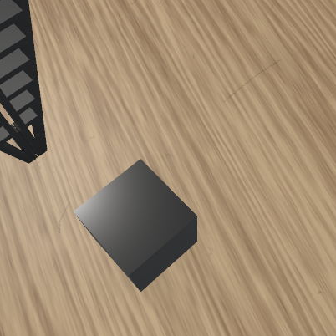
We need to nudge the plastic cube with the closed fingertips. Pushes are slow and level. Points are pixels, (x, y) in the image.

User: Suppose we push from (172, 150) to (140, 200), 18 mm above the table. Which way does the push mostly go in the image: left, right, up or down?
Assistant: down

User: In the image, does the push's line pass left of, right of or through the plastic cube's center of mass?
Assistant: Left of it

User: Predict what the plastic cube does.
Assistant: It slides, and turns counterclockwise by about 20° (seen from above).
